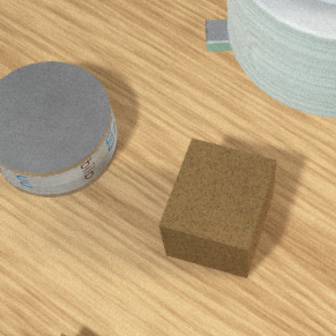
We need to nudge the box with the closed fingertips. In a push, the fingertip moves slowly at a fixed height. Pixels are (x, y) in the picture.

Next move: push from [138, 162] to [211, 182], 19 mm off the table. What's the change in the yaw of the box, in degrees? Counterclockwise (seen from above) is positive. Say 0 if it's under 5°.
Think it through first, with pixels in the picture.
In the picture, it goes mostly right.
The center of mass is at [219, 209].
The push's line passes above the center of mass.
Pushing right, above the center of mass, turns it clockwise.
Answer: -31
